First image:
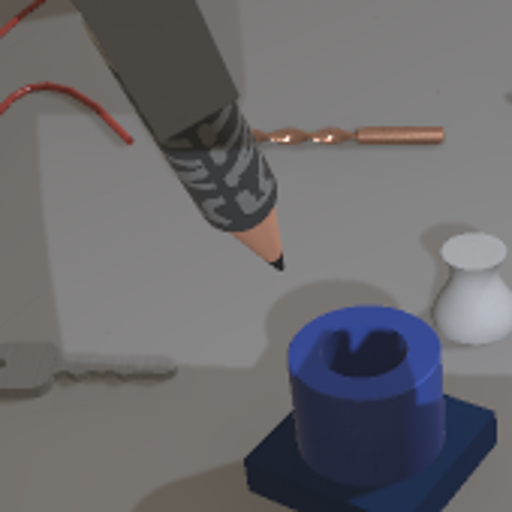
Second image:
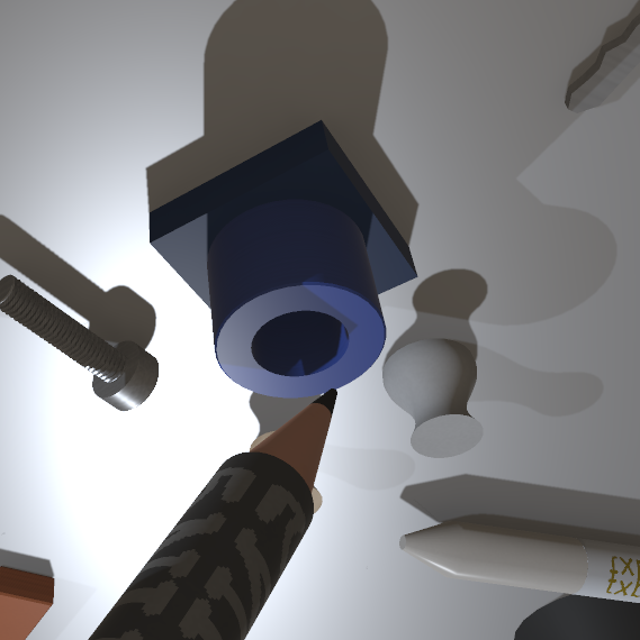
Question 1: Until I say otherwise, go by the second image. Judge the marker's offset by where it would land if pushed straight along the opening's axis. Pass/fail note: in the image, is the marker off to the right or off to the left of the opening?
Off to the right

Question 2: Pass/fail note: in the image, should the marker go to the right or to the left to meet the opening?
To the left

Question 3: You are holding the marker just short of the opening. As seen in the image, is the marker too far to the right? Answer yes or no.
Yes

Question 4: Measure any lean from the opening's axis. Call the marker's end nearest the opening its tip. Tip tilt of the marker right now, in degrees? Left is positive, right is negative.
-21°

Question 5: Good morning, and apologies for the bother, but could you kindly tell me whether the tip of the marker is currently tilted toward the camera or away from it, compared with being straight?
Away

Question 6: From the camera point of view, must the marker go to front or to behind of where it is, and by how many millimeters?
To behind, 15.1 mm

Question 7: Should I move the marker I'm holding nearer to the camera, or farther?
I should move it farther.

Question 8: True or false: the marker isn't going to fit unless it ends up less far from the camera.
False
